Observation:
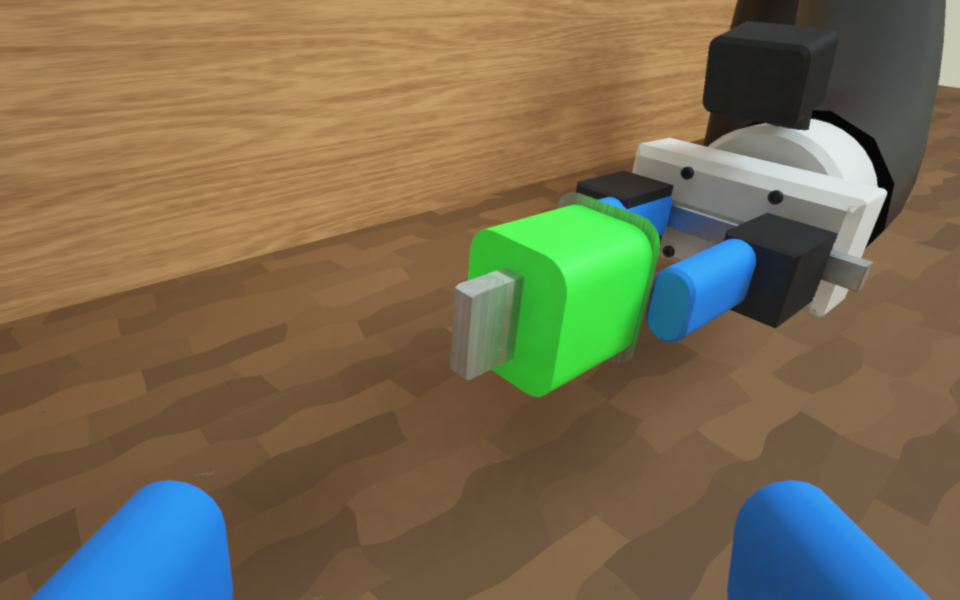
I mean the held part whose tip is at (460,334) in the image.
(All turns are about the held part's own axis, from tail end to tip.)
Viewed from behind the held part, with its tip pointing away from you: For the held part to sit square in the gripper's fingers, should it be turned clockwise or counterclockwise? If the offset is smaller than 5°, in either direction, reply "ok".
ok
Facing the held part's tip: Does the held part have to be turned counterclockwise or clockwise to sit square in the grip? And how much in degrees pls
Counterclockwise, 1°
